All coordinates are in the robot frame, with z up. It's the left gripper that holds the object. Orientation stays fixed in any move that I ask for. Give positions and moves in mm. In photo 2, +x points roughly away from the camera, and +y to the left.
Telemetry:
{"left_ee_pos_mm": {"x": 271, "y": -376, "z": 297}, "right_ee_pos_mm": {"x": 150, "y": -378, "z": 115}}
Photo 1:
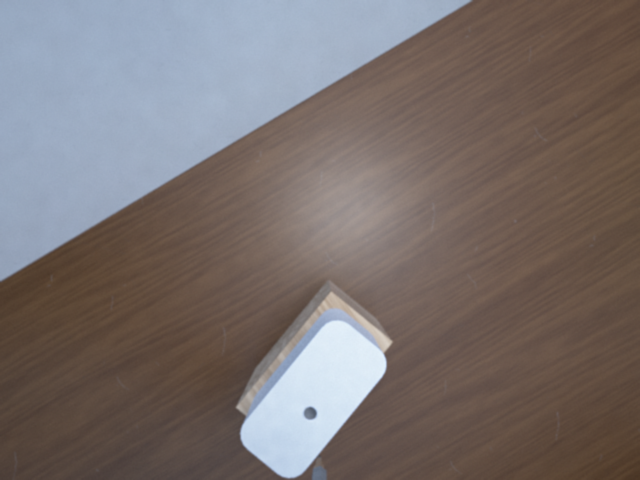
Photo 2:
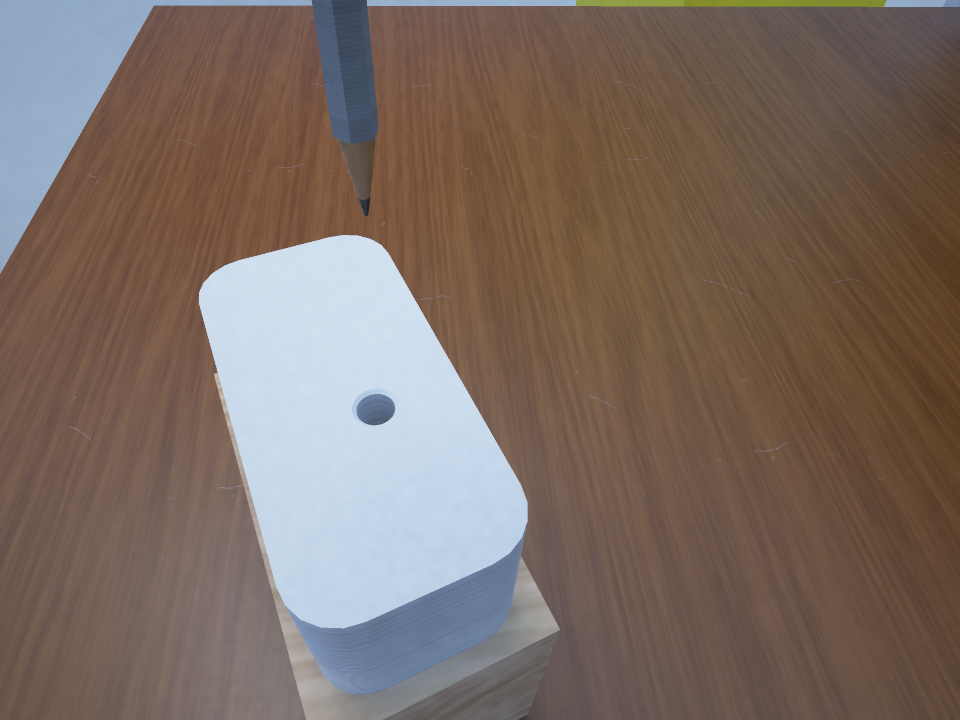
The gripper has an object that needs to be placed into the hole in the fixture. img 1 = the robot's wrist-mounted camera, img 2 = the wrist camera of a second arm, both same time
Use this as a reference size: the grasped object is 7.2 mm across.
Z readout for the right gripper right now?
115 mm
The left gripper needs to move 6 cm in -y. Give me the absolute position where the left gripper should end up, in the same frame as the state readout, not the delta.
{"x": 271, "y": -436, "z": 297}
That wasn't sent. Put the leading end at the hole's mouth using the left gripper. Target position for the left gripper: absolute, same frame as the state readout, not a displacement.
{"x": 266, "y": -373, "z": 250}
